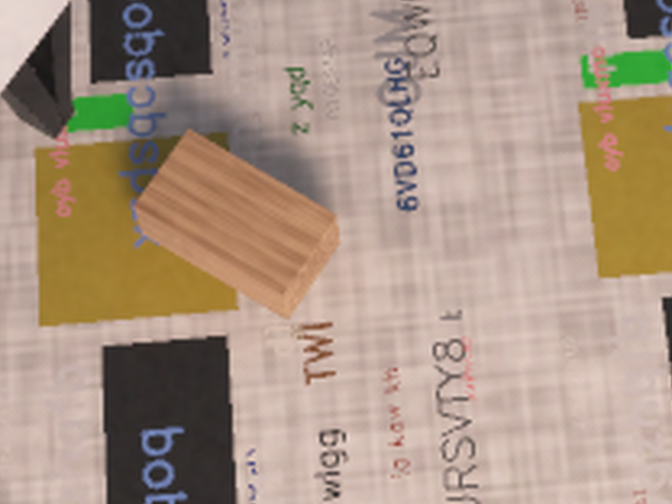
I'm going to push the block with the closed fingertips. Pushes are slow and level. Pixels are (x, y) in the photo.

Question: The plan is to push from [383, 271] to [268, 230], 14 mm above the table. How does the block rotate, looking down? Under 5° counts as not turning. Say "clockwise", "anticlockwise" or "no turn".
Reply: no turn
